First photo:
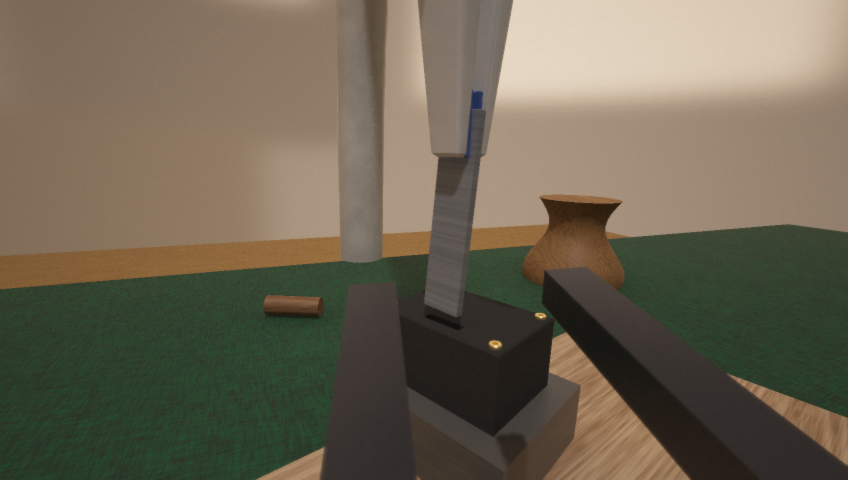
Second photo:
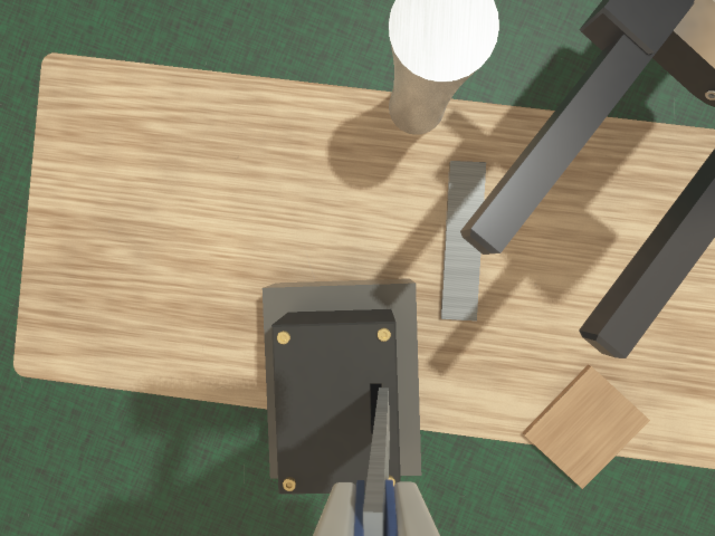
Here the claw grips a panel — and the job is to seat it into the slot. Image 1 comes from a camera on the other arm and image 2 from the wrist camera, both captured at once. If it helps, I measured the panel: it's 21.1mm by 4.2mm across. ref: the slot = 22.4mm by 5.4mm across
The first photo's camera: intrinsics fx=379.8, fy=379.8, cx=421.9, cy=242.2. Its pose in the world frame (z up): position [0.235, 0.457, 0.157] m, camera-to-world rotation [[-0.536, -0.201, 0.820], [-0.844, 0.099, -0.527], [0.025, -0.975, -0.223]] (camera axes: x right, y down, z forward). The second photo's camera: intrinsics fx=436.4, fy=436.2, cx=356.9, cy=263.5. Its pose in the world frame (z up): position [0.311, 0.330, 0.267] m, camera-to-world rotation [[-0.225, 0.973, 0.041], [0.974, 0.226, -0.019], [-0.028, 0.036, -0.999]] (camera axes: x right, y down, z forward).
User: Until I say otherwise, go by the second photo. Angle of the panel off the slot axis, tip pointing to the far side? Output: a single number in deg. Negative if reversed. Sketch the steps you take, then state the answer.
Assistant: If it were straight, the panel would be seen about 21° from end-on
It's seen about 19° from end-on
Its tail end leans 21 - 19 = 2° to the near side, so its tip points to the far side
=> +2
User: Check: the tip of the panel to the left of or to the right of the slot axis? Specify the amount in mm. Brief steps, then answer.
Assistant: Tip at (384, 411), slot at (376, 408)
Gap along the axis ≈ 7.9 mm
Pushed straight in, it lands at (383, 405)
Its miss has a component of 7.2 px right
Scale that way ≈ 2.24 px/mm
Offset = 7.2 / 2.24 = 3.2 mm
=> 3.2 mm right
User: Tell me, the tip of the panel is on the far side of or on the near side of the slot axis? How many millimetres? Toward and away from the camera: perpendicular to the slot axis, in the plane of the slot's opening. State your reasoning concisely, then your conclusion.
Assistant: The second photo: tip at (384, 411), slot at (376, 408)
The first photo: tip at (442, 309), slot at (443, 321)
Let g be the gap along the axis, d the offset away from the second photo's camera, and s the offset to the right in the second photo
s ≈ 3.2 mm
In the second photo it looks 1.5 mm out along the axis: 0.35 g + 0.94 d - 0.02 s = 1.5
In the first photo it looks 5.8 mm out along the axis: 0.91 g + 0.25 d - 0.33 s = 5.8
Solving: g = 7.9 mm, d = -1.3 mm
=> 1.3 mm to the near side
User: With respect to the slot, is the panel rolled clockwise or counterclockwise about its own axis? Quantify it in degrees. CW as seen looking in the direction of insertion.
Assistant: 1 deg clockwise
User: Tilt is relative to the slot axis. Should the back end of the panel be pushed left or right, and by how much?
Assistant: Right, 3°
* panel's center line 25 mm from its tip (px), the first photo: (447, 261)
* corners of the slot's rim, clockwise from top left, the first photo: (423, 316), (430, 313), (464, 326), (457, 330)
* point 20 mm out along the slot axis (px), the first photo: (445, 284)
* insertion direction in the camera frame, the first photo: [-0.02, 0.97, 0.22]
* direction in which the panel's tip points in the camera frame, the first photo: [-0.09, 0.97, 0.21]
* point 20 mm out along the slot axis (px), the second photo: (377, 426)
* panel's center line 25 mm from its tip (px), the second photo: (382, 434)
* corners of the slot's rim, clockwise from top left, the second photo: (369, 383), (381, 383), (383, 433), (371, 433)
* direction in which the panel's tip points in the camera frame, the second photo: [0.09, 0.00, 1.00]
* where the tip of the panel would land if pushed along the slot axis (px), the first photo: (441, 324)
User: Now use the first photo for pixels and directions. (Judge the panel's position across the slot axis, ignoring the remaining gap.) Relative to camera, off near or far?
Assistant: Near
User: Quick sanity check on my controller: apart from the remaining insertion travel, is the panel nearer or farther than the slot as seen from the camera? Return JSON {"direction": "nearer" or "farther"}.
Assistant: {"direction": "nearer"}
